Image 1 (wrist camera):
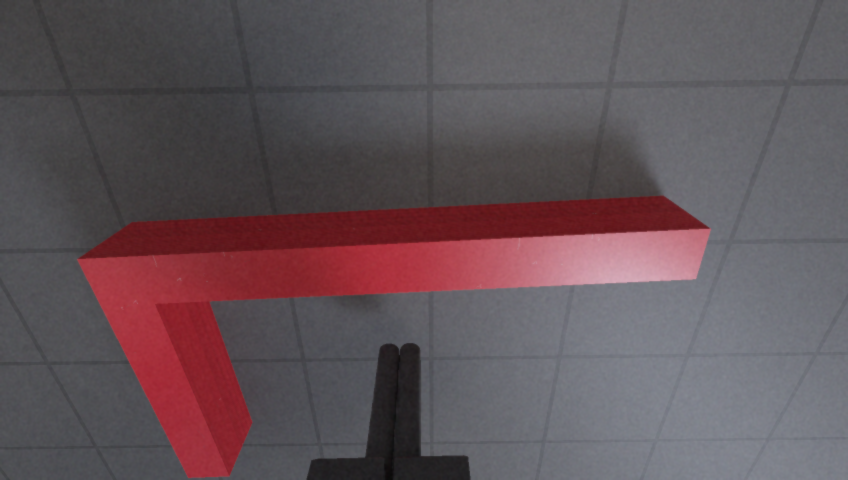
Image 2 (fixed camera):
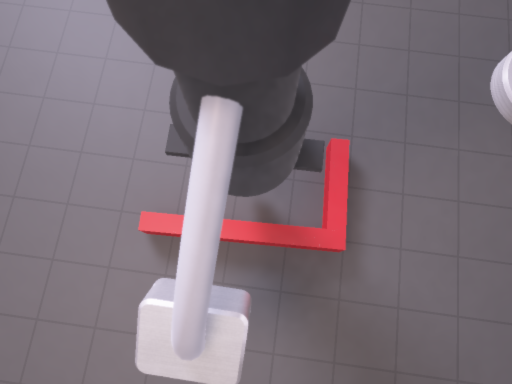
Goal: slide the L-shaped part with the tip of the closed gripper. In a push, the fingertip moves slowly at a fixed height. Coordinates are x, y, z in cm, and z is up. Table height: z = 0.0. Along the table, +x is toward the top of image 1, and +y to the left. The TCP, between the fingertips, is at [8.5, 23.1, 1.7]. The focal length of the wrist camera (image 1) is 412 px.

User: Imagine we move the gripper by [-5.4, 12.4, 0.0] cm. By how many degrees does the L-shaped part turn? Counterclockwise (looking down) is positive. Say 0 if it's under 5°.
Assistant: -24

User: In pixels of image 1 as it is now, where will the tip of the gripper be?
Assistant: [80, 467]

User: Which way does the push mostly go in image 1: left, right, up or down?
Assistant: left

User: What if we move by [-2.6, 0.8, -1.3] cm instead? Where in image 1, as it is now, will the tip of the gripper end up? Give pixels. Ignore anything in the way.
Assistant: [382, 386]
